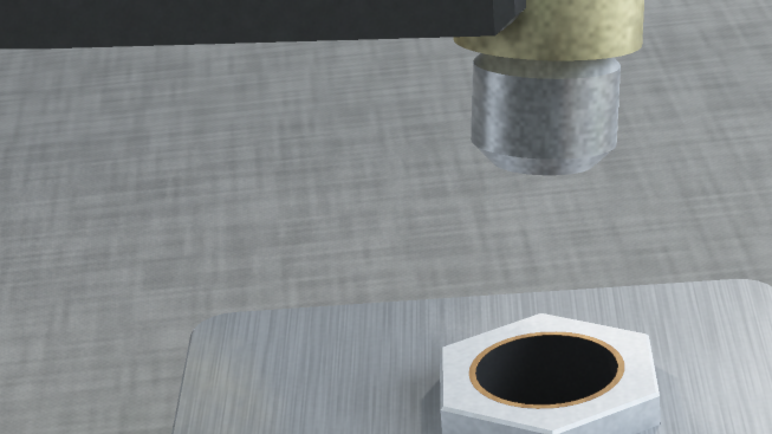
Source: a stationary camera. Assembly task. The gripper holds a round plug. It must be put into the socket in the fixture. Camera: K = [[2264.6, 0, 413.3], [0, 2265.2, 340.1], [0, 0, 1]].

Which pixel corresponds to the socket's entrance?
[546, 369]
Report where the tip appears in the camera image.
[542, 162]
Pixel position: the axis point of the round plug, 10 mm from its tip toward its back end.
[546, 76]
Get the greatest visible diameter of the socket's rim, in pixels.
142
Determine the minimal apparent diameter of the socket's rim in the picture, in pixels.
70
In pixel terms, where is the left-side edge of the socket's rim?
[475, 373]
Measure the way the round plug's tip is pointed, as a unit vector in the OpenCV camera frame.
[-0.02, 0.95, 0.32]
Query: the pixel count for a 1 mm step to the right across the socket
8.3
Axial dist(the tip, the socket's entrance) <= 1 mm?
no
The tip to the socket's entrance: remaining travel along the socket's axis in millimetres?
27.6 mm
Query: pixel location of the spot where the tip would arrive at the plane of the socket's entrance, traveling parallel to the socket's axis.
[554, 372]
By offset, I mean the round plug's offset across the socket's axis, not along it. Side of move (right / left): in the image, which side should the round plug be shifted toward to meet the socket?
Left
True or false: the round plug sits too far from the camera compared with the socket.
False
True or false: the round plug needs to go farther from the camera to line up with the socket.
True
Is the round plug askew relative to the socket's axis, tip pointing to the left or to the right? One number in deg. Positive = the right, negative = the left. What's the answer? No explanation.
-5.2
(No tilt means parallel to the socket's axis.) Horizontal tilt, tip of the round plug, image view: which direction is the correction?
Right
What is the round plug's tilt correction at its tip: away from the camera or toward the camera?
The tip needs 9.9° away from the camera.
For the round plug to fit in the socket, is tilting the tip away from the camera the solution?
Yes
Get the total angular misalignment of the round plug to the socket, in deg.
11.2
